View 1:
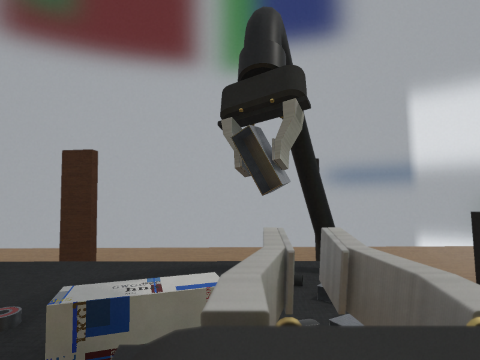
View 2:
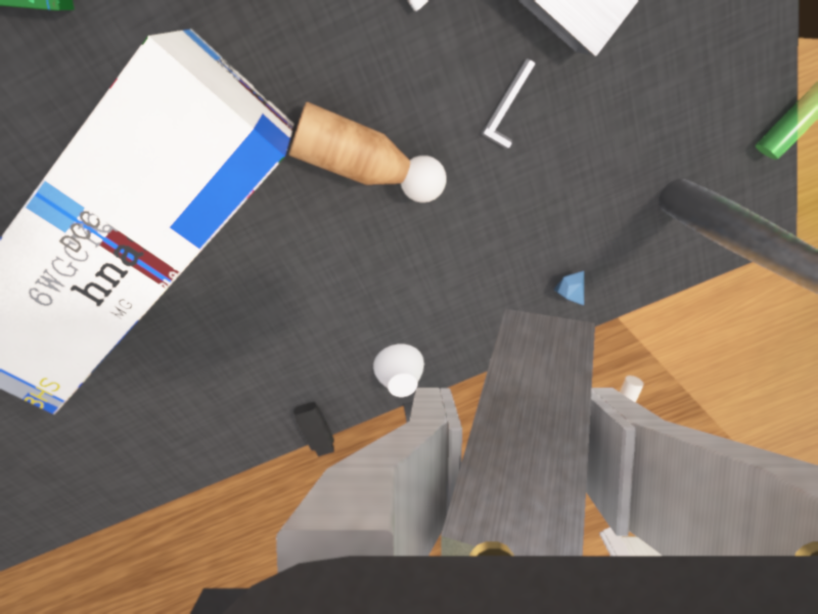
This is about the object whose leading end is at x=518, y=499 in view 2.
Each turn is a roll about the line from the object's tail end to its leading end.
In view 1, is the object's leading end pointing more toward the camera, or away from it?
Toward
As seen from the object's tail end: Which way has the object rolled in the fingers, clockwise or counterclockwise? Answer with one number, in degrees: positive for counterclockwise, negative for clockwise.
-19
